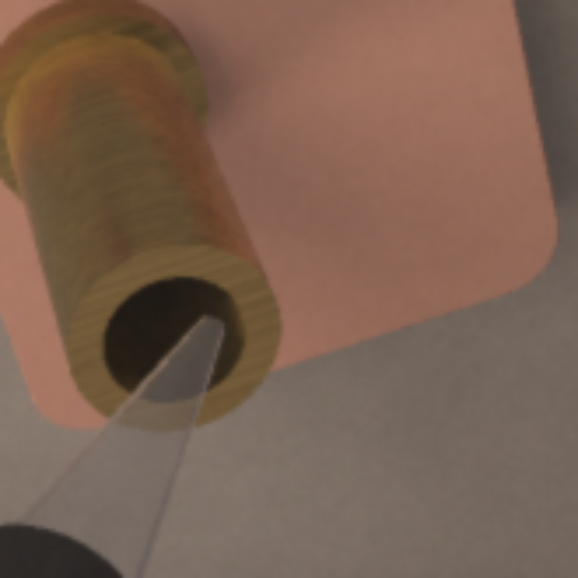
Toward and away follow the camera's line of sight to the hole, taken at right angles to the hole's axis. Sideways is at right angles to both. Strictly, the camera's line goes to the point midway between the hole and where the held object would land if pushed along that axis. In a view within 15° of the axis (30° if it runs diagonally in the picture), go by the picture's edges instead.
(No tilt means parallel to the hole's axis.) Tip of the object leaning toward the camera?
No
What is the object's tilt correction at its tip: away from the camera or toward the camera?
The tip needs 11.7° toward the camera.
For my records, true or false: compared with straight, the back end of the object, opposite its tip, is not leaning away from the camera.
True
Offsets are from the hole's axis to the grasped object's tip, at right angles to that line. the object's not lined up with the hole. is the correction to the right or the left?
to the left
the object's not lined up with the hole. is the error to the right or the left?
to the right
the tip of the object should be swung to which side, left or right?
left
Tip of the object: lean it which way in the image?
Left
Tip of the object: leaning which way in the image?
Right
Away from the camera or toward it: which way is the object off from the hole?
toward
